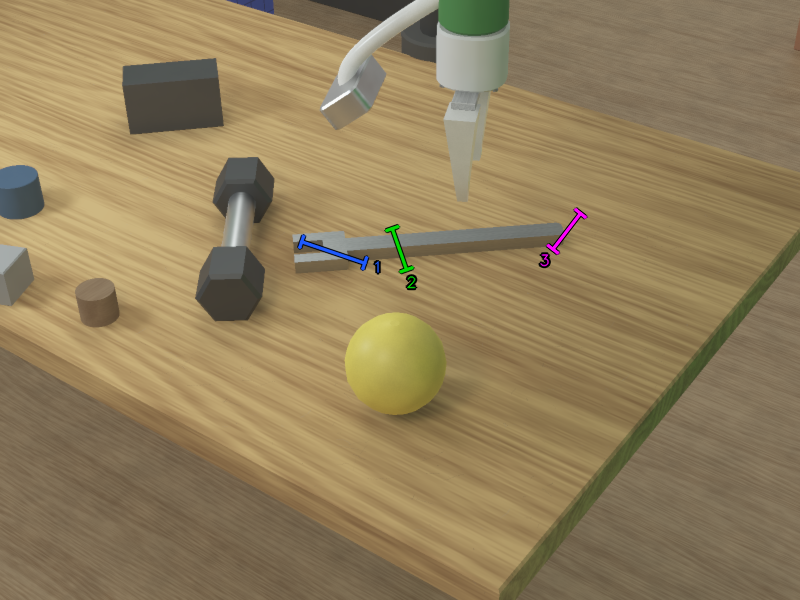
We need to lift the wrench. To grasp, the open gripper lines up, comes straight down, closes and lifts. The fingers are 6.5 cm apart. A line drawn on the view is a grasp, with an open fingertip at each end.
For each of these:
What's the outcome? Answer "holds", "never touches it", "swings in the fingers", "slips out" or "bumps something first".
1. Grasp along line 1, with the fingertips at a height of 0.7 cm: bumps something first
